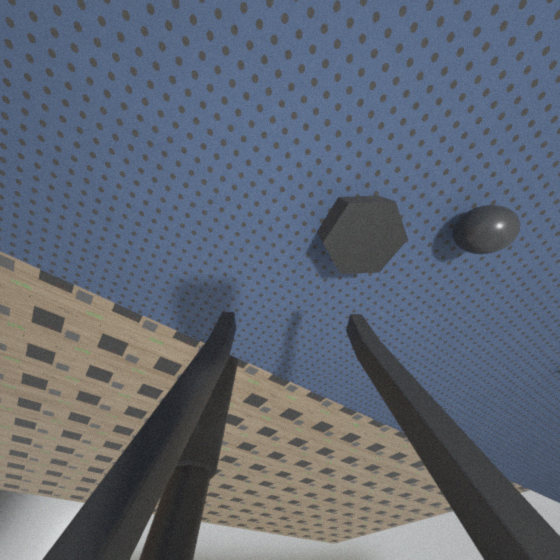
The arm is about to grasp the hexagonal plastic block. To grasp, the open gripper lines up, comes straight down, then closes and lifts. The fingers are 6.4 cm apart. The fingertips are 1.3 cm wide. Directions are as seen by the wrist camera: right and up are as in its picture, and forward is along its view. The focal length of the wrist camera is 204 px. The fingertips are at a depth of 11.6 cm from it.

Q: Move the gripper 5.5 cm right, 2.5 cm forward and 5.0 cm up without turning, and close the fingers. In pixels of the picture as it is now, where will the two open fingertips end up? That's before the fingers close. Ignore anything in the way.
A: [323, 241] and [414, 244]

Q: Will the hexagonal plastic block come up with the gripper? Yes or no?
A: No
